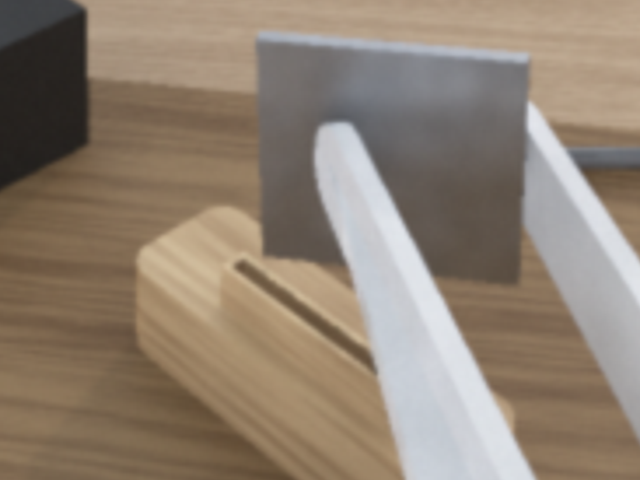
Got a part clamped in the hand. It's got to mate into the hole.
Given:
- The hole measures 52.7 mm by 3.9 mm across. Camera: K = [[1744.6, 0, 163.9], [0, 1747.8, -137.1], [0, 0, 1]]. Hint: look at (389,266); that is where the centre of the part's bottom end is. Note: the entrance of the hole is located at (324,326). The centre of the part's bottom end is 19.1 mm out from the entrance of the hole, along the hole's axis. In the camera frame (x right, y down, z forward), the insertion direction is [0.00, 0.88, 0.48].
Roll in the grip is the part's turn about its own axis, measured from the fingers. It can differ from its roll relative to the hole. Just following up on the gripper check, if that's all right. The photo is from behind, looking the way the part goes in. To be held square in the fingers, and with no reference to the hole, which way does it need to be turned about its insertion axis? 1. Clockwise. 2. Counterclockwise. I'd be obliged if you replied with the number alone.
2
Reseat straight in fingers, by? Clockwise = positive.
-28°
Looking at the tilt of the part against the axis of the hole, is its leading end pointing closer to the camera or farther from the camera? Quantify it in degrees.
Closer, 4°
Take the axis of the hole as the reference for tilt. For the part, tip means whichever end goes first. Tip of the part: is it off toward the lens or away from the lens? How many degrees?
Toward the lens, 4°
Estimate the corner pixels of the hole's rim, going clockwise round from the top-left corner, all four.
(231,266), (244,258), (425,392), (412,402)
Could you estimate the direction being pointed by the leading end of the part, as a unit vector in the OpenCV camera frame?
[0.05, 0.91, 0.41]
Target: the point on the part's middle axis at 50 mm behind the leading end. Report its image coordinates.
(391,54)
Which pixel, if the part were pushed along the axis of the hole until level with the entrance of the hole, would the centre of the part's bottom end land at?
(383,336)
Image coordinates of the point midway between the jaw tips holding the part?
(415,129)
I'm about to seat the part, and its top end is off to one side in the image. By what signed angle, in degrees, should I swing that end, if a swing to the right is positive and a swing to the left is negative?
4°
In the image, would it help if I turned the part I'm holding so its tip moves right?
No
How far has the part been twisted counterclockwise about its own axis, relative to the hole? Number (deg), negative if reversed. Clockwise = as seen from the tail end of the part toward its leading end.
34
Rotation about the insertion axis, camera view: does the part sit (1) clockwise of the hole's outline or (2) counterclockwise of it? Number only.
2
